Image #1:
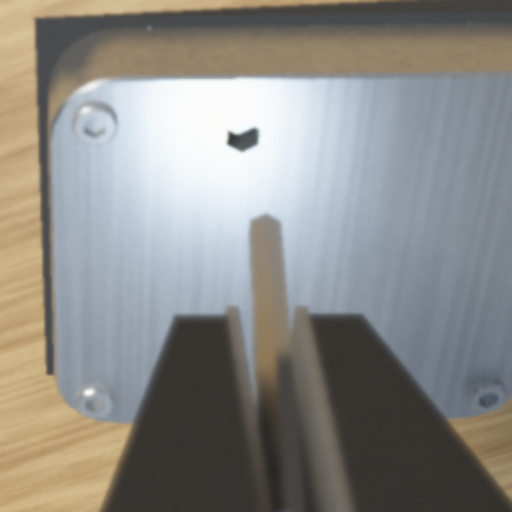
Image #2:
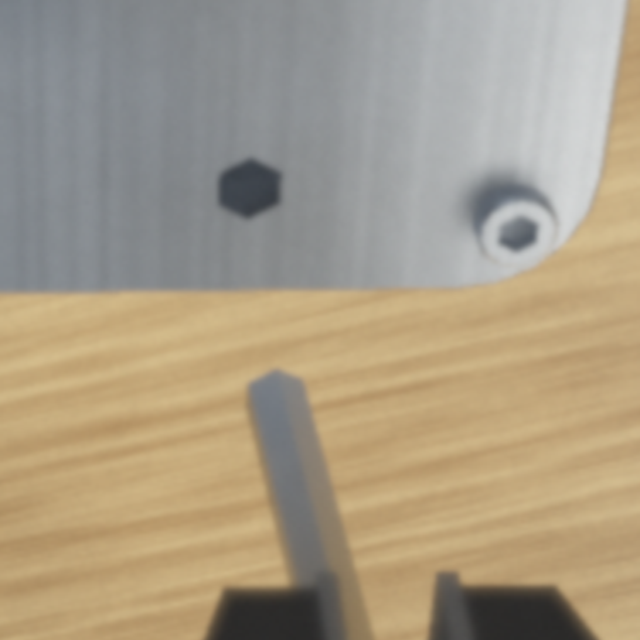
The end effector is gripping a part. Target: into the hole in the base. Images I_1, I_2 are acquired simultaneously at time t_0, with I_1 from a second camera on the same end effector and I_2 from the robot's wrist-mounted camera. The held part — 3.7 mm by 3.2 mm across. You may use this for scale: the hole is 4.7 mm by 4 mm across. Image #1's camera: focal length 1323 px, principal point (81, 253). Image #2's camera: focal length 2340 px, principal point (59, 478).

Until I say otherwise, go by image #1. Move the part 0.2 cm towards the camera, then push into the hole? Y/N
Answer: No. That move goes the wrong way. Swing the part's rear end 4° right and 7° away from the camera, pivoting on its leading end. Move the part 0.2 cm away from the camera. Then push it straight in.

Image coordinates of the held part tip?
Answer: (264, 227)

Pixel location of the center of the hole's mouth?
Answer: (243, 137)

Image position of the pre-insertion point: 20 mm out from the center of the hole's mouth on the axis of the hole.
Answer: (263, 241)

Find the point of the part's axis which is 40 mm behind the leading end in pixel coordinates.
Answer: (280, 486)

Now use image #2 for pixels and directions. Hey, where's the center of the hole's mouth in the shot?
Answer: (249, 188)

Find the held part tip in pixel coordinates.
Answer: (273, 390)

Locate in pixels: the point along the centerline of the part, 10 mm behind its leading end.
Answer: (305, 511)

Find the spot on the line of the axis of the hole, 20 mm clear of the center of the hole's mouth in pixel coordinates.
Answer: (275, 368)

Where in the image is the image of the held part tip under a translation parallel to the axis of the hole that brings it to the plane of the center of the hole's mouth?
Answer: (248, 212)

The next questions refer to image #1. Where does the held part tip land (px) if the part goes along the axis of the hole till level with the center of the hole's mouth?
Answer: (244, 124)
